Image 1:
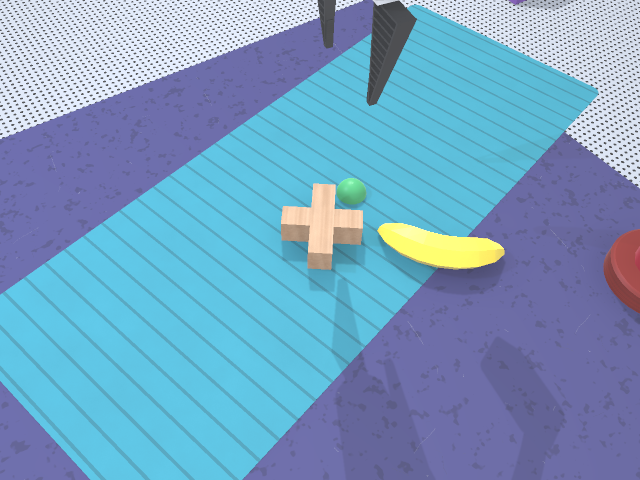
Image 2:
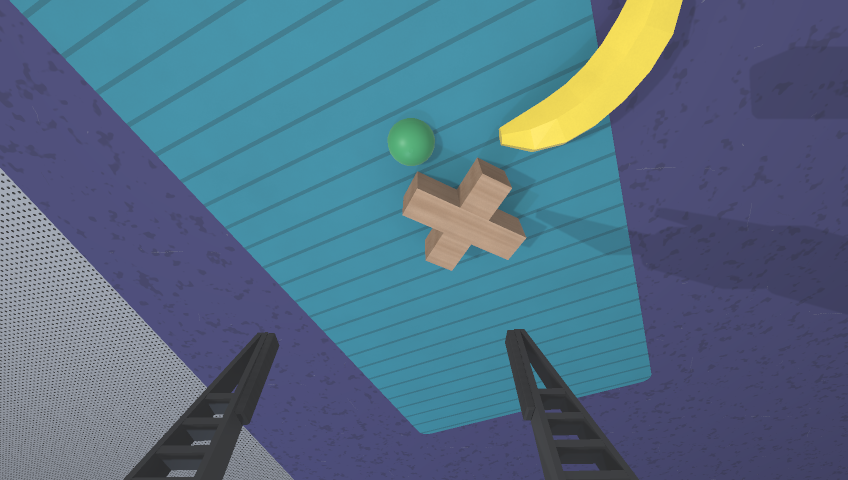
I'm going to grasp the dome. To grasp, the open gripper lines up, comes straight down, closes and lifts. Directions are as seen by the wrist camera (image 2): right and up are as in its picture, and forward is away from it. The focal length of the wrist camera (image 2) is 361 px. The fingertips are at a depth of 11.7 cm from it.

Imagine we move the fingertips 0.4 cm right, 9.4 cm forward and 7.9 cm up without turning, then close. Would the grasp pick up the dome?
No

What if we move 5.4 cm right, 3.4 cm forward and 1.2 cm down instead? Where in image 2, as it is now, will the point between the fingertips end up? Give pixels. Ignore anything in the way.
[527, 344]

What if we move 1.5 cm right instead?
[438, 337]
